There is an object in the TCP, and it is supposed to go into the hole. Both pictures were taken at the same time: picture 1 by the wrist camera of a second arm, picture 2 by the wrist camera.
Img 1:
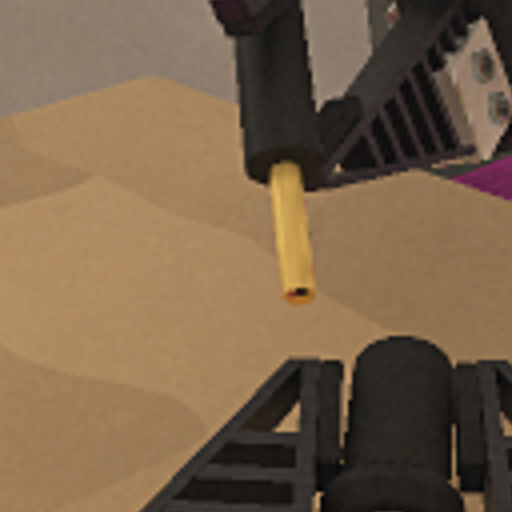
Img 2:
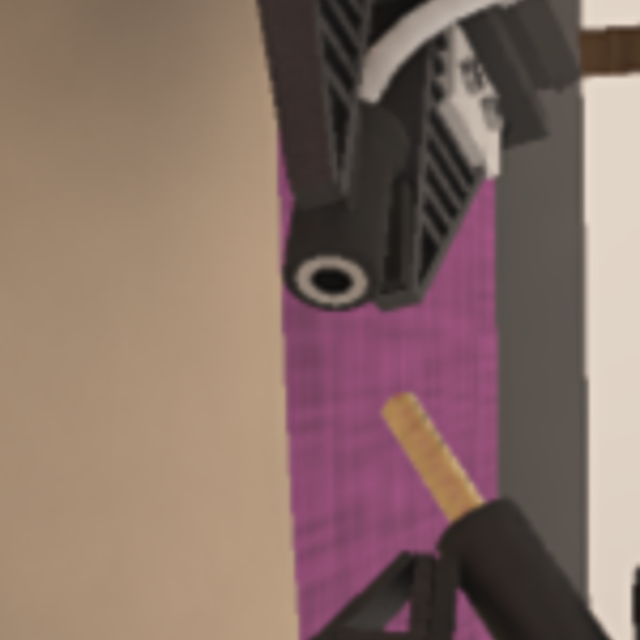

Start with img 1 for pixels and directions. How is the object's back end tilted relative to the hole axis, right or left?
Left
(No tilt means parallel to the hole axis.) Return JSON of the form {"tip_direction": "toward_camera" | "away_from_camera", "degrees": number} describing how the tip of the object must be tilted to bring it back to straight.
{"tip_direction": "toward_camera", "degrees": 26}
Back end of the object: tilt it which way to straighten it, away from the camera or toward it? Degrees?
Away from the camera, 26°
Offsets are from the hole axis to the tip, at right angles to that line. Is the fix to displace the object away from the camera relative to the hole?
Yes
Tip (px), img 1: (300, 300)
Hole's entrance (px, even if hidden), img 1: (403, 371)
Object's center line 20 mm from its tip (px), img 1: (282, 152)
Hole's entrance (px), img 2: (331, 280)
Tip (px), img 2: (396, 401)
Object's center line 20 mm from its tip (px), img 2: (487, 543)
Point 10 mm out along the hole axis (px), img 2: (323, 353)
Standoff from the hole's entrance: 8.1 mm
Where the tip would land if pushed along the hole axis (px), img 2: (399, 344)
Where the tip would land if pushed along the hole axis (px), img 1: (291, 346)
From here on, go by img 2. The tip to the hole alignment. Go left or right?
Left
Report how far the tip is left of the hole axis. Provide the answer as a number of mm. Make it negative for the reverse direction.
-8.1
